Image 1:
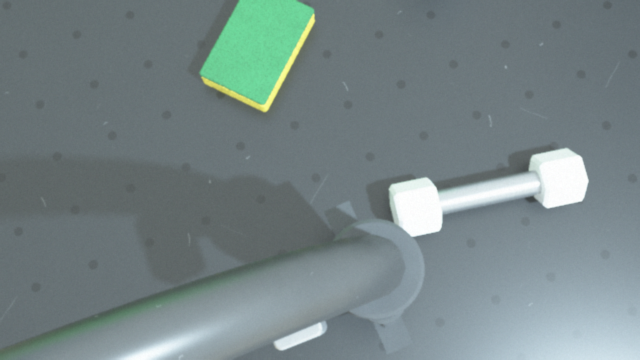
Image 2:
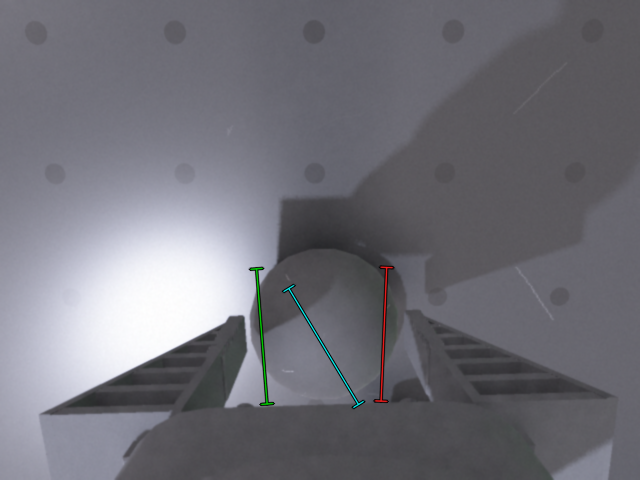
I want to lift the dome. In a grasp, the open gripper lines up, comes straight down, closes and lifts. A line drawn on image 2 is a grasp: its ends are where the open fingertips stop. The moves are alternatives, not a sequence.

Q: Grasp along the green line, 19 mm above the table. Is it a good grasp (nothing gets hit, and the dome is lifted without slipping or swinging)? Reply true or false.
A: false

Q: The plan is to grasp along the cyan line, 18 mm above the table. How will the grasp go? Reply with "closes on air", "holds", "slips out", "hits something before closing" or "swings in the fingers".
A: hits something before closing
